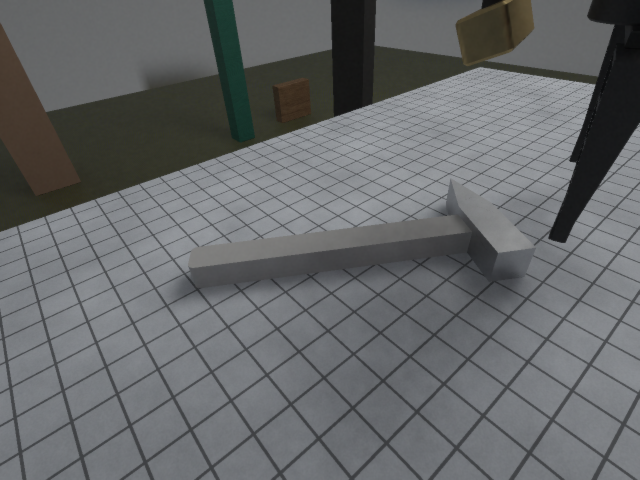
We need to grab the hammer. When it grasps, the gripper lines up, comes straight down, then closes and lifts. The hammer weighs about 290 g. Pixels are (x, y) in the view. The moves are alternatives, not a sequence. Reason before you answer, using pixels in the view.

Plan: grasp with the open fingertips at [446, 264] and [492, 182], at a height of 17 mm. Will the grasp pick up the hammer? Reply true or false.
Way in: clear.
The fingers overlap it by 5 mm from their tips.
Width at the pads: 36 mm
Once gripped, the pads press on it about 10° from head-on.
Weight: about 290 g
Center of mass: [464, 232], 14 mm horizontally from the middle of where it's gripped
The pads can hold that.
Answer: true

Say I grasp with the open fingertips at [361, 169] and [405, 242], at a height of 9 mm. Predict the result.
Way in: a finger hits the hammer at [414, 236].
Answer: A finger hits the hammer on the way in.
